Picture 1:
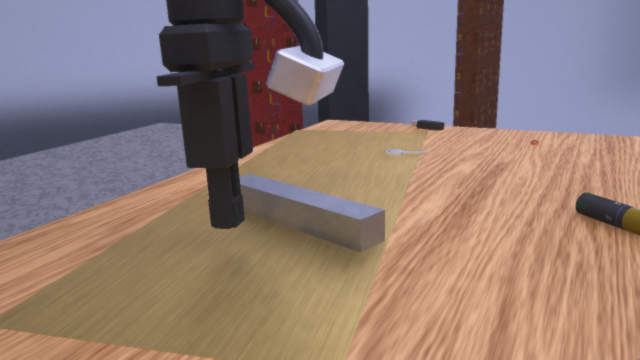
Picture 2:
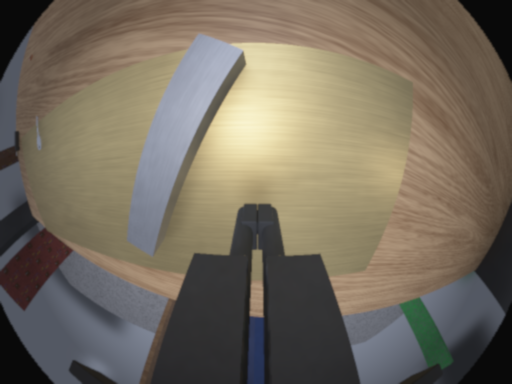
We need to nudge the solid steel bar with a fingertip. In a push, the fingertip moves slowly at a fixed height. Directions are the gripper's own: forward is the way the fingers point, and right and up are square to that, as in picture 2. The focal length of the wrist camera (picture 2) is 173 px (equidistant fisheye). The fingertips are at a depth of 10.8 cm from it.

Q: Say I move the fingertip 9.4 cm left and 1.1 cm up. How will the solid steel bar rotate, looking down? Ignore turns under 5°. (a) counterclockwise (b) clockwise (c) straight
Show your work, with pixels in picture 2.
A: The push goes from [257, 216] to [130, 199].
In picture 2, it goes mostly left.
The center of mass is at [166, 162]. Projected to the push's height, it's at [162, 165].
The push's line passes below the center of mass.
Pushing left, below the center of mass, turns it clockwise.
Answer: b
